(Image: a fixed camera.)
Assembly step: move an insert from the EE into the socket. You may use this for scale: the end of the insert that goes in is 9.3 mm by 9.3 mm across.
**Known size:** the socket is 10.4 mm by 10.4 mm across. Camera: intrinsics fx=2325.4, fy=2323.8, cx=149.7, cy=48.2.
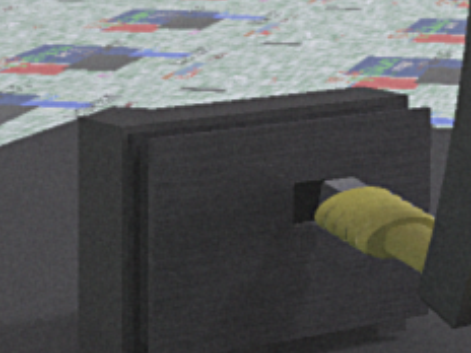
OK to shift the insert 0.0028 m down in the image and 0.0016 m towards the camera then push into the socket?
No. Tilt the insert's rear end 12° up in the image and 4° towards the camera, pivoting on its tip. Then make that move, and guide it straight in.
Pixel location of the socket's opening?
(311, 202)
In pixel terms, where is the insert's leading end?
(334, 196)
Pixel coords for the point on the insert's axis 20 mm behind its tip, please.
(386, 227)
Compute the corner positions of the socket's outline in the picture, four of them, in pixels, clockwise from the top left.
(294, 183), (328, 179), (327, 221), (294, 226)
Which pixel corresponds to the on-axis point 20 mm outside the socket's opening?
(364, 216)
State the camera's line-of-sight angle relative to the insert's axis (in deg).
46
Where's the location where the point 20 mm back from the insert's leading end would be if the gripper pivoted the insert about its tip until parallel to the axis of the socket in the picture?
(388, 210)
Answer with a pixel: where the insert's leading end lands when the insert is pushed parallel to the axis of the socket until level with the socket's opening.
(318, 192)
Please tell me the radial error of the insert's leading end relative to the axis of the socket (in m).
0.0032
